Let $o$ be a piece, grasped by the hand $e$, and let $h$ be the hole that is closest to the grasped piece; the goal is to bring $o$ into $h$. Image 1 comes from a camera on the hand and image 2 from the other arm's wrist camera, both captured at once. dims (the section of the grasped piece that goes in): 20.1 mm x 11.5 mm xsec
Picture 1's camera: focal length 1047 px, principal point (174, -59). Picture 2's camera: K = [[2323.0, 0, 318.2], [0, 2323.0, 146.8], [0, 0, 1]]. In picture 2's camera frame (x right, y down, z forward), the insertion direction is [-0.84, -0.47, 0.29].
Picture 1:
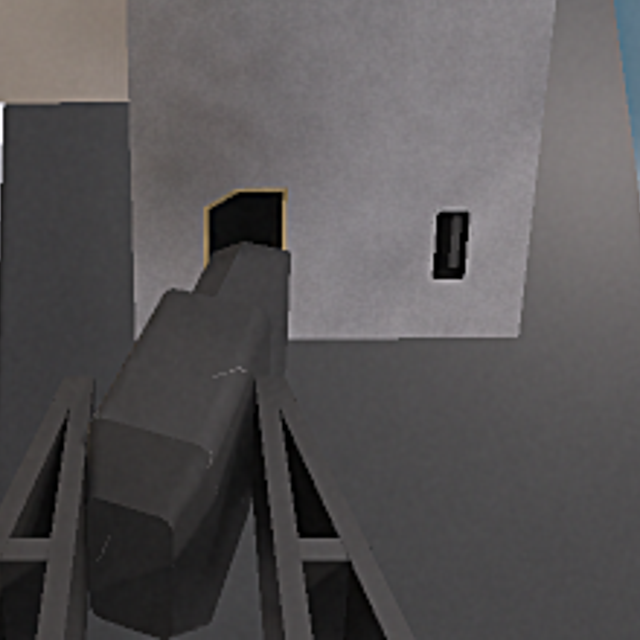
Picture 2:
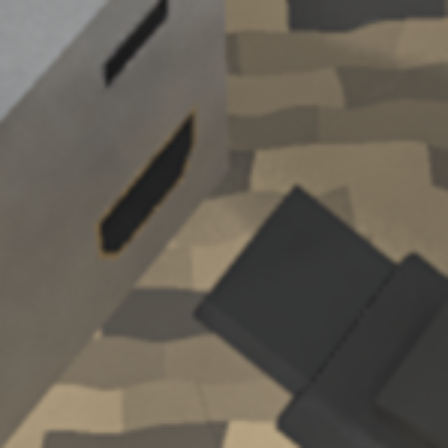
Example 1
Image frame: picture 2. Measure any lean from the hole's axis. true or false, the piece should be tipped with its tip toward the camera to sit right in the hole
false

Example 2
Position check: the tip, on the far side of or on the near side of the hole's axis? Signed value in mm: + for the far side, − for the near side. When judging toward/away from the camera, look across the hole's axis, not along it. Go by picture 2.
0

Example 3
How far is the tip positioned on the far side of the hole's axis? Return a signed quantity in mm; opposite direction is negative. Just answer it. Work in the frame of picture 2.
0

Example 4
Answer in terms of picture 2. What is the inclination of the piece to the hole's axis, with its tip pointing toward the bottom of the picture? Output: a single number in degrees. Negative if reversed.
-8

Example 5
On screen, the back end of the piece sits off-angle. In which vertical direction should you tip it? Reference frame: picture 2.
Up

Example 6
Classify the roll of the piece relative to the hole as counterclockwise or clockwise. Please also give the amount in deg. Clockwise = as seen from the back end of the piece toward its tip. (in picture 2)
1° clockwise
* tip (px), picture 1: (250, 300)
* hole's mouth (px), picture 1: (244, 247)
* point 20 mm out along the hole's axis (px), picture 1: (253, 332)
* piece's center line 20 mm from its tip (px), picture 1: (207, 396)
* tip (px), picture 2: (238, 254)
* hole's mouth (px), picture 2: (148, 191)
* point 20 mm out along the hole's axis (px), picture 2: (278, 266)
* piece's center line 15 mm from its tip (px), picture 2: (331, 329)
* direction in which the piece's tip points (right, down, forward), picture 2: [-0.78, -0.62, -0.01]
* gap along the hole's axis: 15 mm
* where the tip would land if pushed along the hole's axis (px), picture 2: (142, 198)
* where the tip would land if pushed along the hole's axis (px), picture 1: (244, 241)

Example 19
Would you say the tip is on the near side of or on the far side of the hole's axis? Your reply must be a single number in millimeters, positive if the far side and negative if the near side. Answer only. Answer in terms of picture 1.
-1

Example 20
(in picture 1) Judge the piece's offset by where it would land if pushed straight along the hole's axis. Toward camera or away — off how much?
1 mm toward the camera.
